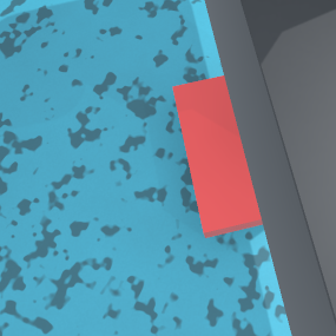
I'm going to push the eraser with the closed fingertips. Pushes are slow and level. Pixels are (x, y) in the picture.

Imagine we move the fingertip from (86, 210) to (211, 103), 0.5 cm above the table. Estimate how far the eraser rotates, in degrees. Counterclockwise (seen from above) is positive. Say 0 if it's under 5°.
-36
